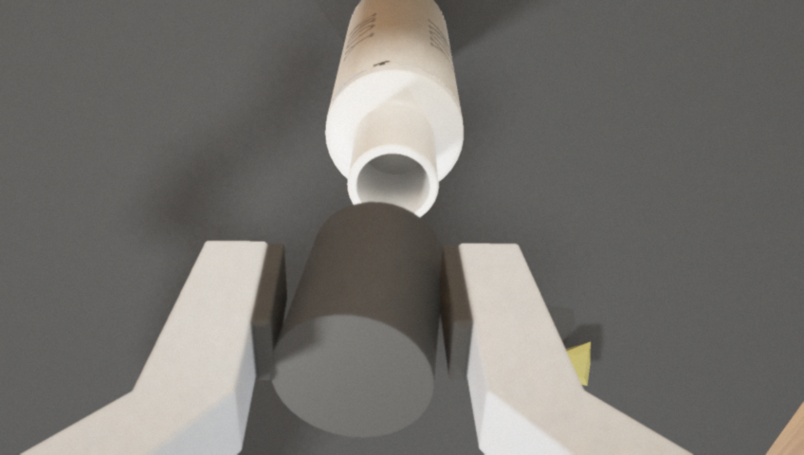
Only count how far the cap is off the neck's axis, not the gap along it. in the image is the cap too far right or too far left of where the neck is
too far left
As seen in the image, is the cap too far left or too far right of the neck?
Too far left
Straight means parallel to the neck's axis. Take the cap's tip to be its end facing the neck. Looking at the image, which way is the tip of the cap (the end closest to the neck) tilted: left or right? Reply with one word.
right
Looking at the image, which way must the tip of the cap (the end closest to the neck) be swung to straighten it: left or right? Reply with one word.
left
